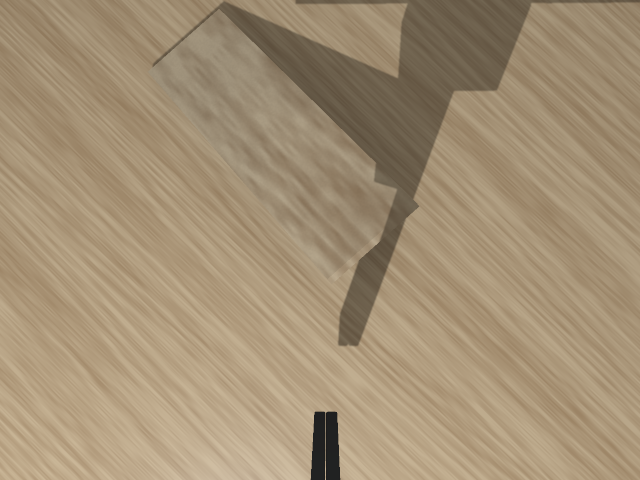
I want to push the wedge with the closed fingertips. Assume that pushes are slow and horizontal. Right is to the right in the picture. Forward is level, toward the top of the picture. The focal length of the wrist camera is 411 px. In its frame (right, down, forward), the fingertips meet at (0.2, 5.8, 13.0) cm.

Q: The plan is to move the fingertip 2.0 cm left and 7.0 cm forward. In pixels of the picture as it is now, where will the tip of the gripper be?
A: (264, 204)

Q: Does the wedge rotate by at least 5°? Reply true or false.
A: false
